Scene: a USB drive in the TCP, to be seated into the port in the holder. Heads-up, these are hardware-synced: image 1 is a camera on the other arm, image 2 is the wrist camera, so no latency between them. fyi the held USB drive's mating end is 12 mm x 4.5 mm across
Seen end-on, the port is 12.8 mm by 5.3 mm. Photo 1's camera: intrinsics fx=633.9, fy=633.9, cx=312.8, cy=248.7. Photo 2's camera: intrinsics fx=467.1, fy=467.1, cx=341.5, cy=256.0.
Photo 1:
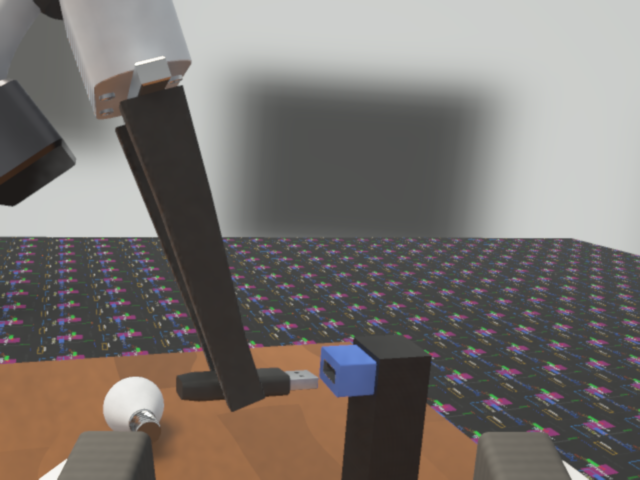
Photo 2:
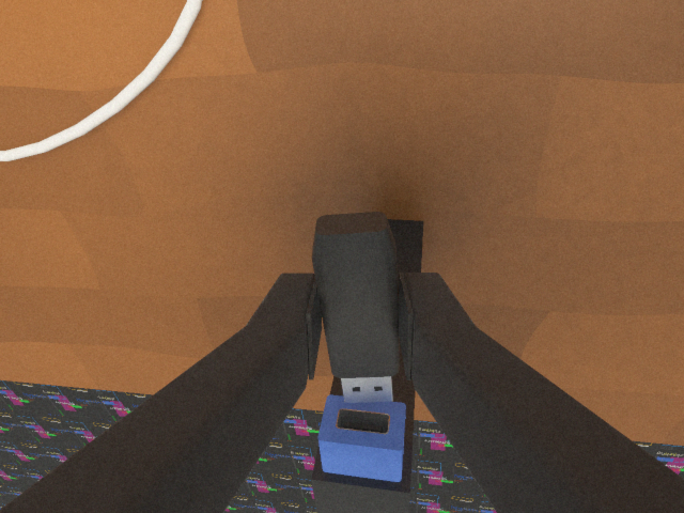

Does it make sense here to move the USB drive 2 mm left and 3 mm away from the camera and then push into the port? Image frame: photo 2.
No. That move goes the wrong way. Tilt the USB drive's tail end 3° right, pivoting on its tip. Roll it 8° clockwise, as seen from its tail end. Move the USB drive 2 mm left and 3 mm toward the camera. Then guide it straight in.
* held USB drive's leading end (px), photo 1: (312, 379)
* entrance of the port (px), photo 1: (329, 371)
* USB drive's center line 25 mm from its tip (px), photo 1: (251, 382)
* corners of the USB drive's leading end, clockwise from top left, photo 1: (307, 369), (318, 377), (318, 388), (306, 380)
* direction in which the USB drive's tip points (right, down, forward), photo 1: [0.92, 0.02, 0.38]
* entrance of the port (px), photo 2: (363, 421)
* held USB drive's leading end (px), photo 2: (368, 395)
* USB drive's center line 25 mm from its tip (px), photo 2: (361, 326)
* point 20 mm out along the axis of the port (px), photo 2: (361, 370)
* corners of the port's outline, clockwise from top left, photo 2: (339, 409), (389, 415), (387, 433), (336, 427)
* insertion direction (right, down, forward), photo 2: [0.05, 0.79, 0.61]
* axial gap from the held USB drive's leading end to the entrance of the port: 6 mm
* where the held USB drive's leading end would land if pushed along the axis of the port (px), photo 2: (368, 410)
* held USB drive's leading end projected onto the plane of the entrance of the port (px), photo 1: (327, 378)
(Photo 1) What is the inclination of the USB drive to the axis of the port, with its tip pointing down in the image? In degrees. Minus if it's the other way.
+1
